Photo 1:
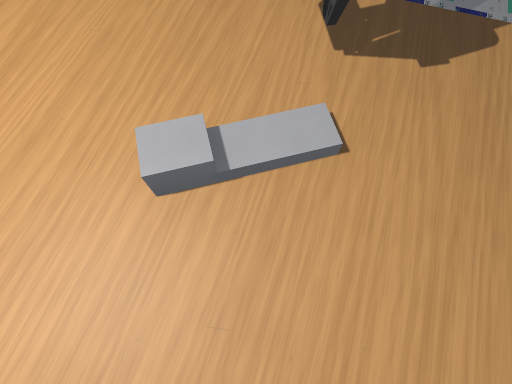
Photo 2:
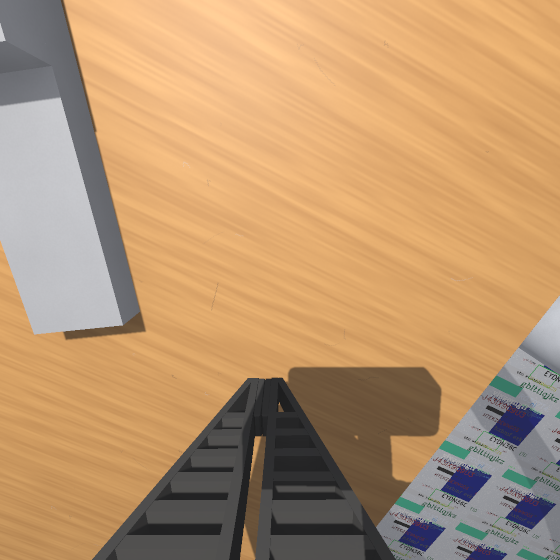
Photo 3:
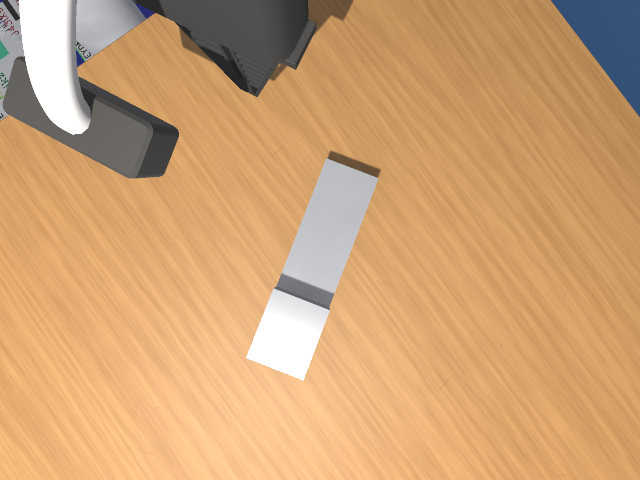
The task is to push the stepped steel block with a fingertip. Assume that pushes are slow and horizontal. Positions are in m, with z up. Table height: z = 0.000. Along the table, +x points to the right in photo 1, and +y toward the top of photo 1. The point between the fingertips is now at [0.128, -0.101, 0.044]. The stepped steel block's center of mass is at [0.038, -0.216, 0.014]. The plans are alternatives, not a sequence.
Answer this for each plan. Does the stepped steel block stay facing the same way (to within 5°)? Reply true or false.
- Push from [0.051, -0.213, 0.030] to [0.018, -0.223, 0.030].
true
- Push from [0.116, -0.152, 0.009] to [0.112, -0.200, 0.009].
false
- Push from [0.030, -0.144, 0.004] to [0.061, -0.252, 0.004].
false
